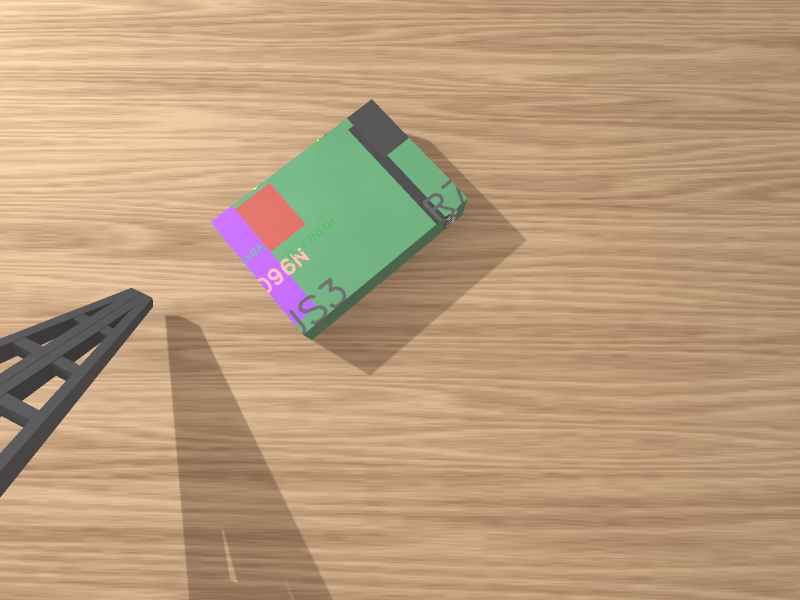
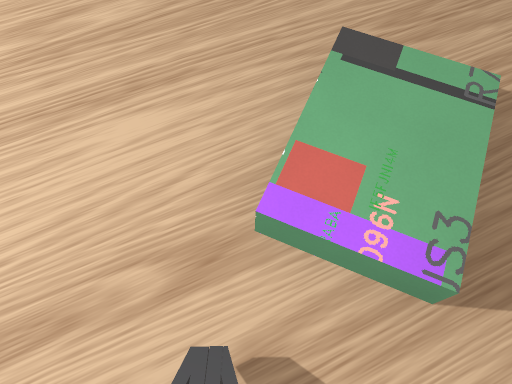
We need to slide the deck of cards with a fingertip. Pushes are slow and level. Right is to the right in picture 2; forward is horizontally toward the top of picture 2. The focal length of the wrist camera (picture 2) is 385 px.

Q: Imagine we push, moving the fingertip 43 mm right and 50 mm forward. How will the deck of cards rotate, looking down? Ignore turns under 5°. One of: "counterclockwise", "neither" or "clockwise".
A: neither
